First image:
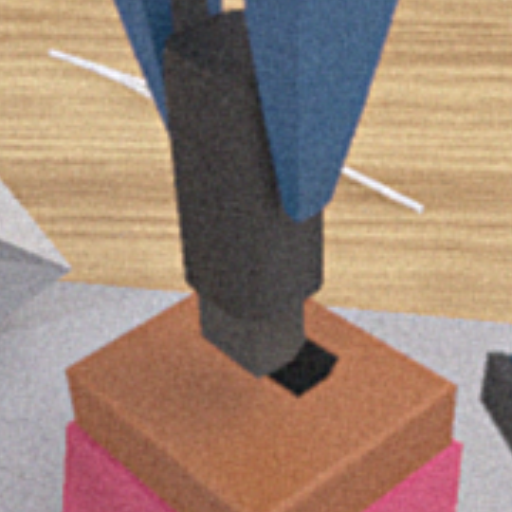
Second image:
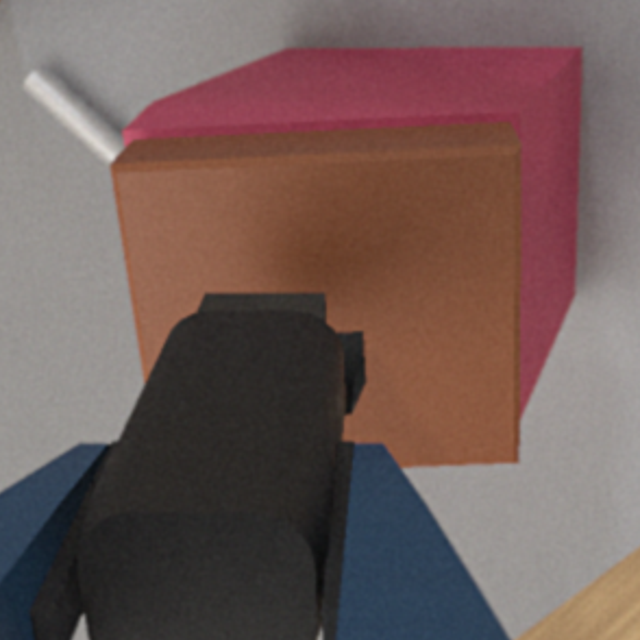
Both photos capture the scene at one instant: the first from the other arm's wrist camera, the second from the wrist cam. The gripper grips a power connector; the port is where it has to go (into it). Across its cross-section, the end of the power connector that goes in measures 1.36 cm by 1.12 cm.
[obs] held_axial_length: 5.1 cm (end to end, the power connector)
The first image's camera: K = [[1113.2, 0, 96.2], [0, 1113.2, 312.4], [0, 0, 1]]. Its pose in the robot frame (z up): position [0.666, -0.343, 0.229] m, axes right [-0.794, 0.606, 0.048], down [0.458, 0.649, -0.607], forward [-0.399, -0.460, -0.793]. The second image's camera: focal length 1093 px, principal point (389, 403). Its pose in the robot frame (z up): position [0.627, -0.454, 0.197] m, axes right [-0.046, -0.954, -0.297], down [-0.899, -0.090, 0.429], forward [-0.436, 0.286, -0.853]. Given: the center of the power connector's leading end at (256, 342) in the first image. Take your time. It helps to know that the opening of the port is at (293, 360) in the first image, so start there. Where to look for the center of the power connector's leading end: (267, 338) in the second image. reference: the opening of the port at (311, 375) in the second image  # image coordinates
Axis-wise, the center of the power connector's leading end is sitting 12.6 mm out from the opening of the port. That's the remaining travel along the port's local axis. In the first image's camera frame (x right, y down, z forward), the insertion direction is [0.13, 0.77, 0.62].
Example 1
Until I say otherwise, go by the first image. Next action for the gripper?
Roll the power connector 2.6° counterclockwise, as seen from its tail end. Move the power connector 0.006 m right and 0.010 m away from the camera. Then push it straight in.
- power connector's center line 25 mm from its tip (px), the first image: (249, 208)
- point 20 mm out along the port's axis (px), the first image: (289, 265)
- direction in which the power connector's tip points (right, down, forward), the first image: [0.13, 0.77, 0.62]
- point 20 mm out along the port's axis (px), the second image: (299, 448)
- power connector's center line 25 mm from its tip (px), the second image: (241, 439)
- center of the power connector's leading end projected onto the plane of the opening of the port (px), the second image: (277, 299)
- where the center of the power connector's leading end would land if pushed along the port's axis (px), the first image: (260, 401)
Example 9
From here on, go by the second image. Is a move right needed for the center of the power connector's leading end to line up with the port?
yes
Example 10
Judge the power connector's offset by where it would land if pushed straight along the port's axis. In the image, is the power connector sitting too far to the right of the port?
No
